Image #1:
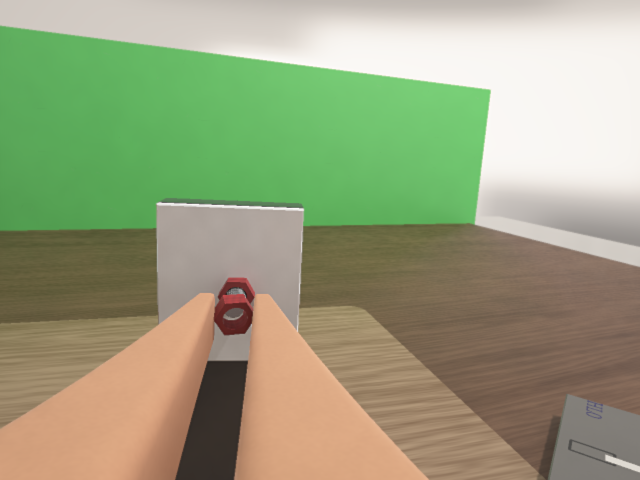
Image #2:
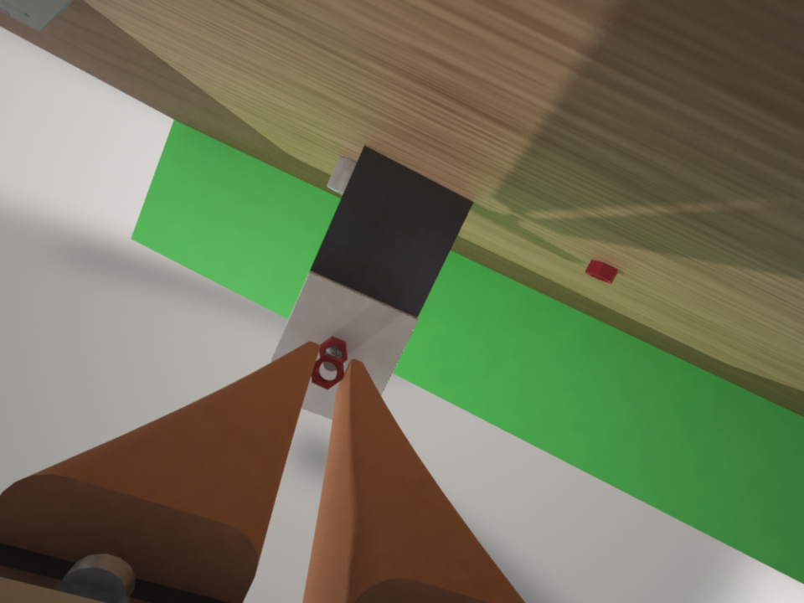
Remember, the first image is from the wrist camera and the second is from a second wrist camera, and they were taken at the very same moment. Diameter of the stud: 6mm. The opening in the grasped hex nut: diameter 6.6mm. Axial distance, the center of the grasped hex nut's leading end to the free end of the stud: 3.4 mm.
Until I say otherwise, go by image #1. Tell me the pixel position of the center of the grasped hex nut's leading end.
(232, 309)

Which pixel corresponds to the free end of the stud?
(233, 308)

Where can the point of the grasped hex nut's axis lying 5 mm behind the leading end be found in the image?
(235, 318)

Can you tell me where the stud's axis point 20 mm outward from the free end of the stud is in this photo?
(227, 337)

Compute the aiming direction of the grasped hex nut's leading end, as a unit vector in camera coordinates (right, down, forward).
[-0.31, -0.35, 0.88]

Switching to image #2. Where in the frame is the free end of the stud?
(331, 363)

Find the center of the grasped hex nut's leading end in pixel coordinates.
(329, 370)

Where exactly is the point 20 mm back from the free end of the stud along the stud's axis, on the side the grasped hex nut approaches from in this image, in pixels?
(326, 388)

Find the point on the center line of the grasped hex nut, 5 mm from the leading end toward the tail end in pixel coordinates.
(326, 372)

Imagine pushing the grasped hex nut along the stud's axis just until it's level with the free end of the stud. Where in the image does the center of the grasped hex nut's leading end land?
(330, 366)

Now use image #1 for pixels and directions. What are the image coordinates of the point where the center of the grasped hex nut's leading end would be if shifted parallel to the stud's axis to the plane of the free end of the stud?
(233, 305)

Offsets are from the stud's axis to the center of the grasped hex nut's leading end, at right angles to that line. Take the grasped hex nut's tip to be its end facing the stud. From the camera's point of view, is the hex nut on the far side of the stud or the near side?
The near side

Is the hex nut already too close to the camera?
Yes

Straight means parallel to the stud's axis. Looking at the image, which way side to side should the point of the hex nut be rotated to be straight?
Right

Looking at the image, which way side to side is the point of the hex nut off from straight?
Left

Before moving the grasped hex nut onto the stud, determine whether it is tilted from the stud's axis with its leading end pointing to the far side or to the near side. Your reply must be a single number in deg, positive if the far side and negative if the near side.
-6.6
